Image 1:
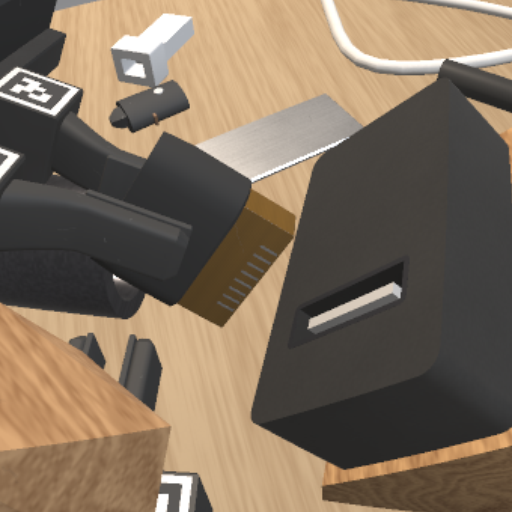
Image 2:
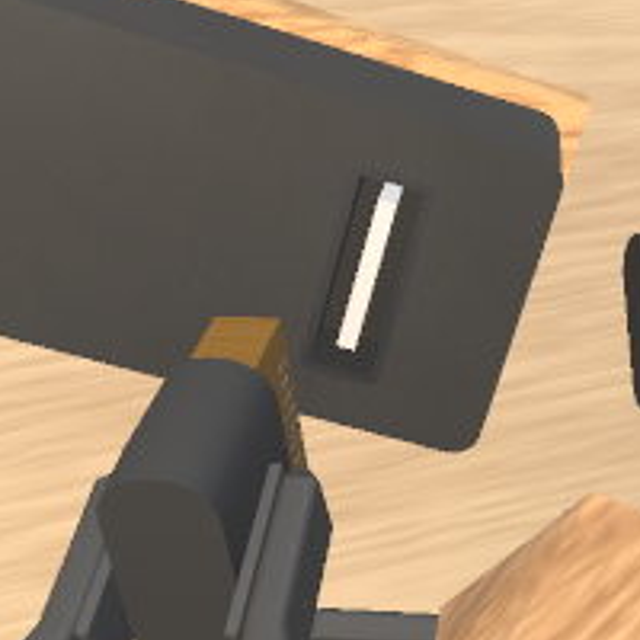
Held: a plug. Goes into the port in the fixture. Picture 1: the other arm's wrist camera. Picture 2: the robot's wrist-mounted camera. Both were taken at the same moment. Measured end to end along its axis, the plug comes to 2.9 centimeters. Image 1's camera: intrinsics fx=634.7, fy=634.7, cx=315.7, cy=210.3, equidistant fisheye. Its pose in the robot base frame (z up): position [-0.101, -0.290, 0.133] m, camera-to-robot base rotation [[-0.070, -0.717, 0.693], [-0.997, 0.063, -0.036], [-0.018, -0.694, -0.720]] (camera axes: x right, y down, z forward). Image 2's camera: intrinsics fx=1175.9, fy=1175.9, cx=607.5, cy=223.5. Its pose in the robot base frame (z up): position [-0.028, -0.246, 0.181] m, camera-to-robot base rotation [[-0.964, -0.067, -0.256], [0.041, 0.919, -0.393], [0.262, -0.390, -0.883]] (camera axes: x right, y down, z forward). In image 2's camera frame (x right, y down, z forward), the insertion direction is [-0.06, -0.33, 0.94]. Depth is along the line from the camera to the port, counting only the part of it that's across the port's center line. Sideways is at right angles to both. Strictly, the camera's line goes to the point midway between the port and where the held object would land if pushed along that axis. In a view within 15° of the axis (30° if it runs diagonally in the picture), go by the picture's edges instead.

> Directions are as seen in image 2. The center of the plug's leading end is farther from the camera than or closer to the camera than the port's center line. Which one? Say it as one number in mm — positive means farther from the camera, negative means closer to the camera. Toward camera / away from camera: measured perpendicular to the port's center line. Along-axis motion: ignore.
15.4
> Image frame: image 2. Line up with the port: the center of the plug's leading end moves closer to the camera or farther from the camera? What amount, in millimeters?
Closer, 15.4 mm
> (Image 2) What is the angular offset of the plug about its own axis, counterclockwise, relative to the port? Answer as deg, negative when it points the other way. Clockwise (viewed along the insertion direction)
19
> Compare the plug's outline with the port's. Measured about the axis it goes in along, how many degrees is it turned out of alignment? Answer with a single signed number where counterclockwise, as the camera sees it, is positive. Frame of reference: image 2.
+19 degrees
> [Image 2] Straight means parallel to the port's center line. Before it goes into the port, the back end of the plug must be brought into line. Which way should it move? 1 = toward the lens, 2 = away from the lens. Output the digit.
1
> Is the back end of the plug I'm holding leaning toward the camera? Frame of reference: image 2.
No.
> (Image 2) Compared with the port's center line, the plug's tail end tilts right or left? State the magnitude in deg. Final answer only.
Left, 1°
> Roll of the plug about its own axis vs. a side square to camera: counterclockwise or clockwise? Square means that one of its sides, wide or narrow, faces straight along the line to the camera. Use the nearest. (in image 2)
Counterclockwise
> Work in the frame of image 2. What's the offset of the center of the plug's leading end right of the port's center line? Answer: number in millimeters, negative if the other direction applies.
-5.2
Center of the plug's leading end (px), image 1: (258, 273)
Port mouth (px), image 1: (345, 304)
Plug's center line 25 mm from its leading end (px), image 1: (143, 207)
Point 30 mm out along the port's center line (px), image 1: (213, 206)
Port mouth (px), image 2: (365, 279)
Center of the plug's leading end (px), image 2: (266, 405)
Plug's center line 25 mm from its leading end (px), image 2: (192, 563)
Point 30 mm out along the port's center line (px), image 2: (323, 392)
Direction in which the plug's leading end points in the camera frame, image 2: [0.04, -0.50, 0.87]
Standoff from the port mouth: 10.1 mm
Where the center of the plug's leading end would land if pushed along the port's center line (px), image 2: (283, 367)
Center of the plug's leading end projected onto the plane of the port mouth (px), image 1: (296, 300)
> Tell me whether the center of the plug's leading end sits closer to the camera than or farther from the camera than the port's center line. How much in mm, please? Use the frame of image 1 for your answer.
Farther, 15.5 mm
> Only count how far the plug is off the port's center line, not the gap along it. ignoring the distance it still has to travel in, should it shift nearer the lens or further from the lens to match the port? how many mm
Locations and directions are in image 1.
nearer the lens, 15.5 mm
